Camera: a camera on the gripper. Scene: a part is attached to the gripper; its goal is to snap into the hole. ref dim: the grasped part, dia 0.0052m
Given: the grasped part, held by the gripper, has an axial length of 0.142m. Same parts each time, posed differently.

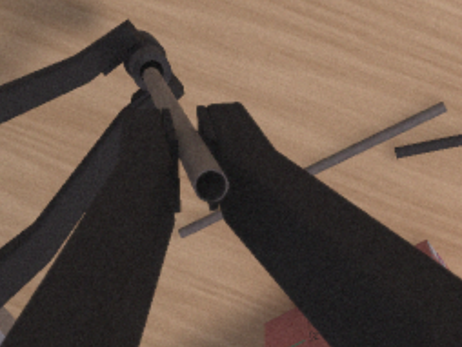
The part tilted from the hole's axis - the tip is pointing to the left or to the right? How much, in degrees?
0.0°

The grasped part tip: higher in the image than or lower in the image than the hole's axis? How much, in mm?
0 mm
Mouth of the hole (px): [151, 72]
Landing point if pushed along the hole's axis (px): [149, 72]

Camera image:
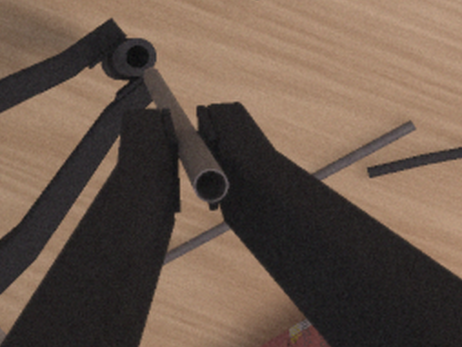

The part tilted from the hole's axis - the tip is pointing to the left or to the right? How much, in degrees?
Right, 2.4°

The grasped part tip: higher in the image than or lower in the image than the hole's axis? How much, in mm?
Lower, 6 mm
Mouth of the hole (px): [137, 56]
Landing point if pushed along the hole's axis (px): [145, 75]

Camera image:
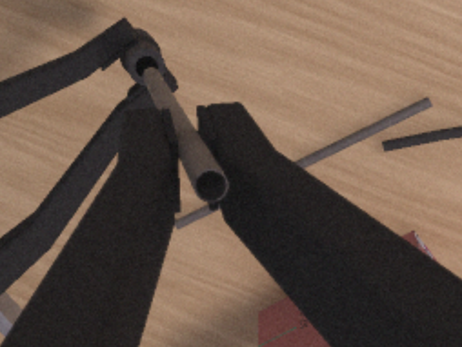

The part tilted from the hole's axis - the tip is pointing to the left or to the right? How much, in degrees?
0.0°

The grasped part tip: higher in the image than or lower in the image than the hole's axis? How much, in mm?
0 mm
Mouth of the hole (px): [146, 67]
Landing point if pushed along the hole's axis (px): [146, 67]

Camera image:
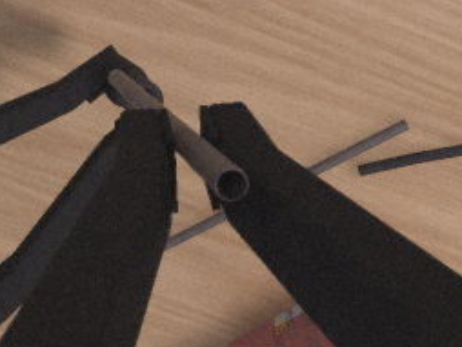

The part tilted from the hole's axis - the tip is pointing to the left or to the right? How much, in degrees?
Left, 0.1°

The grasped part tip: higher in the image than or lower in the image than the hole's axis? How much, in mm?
Higher, 7 mm
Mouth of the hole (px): [143, 100]
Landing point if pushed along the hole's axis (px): [116, 77]

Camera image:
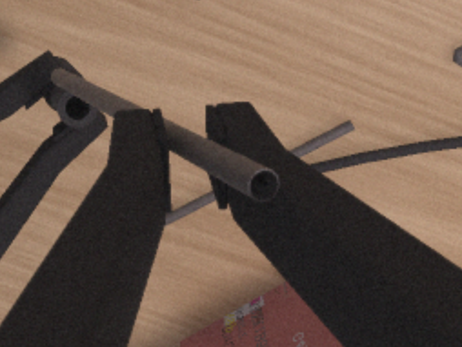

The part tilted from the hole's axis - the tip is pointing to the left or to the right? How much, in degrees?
Left, 7.5°

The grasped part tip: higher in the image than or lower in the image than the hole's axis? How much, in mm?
Higher, 10 mm
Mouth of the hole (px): [77, 107]
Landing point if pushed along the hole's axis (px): [58, 76]

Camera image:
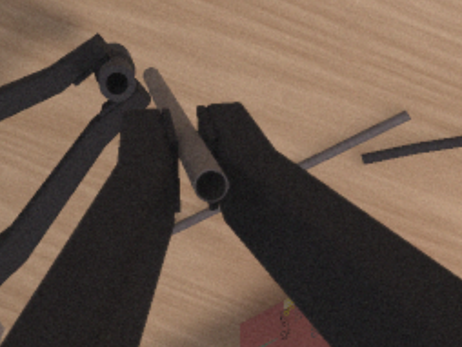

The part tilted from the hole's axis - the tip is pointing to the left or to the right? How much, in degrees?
Left, 0.2°

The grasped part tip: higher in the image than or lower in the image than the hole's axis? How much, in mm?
Higher, 6 mm
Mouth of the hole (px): [117, 83]
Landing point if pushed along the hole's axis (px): [146, 66]

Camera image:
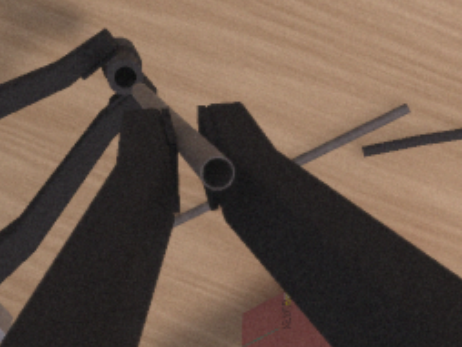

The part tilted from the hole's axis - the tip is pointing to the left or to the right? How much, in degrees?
Left, 1.8°

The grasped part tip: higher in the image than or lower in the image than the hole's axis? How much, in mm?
0 mm
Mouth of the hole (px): [125, 77]
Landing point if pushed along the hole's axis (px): [135, 78]
